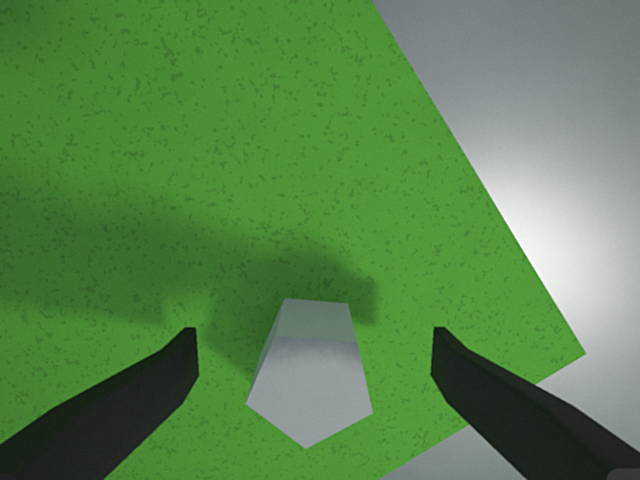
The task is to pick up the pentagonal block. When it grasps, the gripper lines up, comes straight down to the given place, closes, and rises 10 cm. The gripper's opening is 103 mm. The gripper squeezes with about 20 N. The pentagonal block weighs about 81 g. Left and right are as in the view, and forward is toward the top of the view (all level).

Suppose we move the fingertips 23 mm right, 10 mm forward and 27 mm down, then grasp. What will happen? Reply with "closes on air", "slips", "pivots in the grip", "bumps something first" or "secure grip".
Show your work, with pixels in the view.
Open fingertips: (259, 307) and (460, 307)
Their height above the table: 11 mm
Way in: clear.
The fingers overlap it by 33 mm from their tips.
They meet a corner or a slope.
That's too steep for friction to hold.
Answer: slips

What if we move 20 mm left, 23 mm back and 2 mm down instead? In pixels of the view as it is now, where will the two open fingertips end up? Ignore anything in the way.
(158, 396) and (383, 395)

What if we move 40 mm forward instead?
(191, 264) and (437, 264)
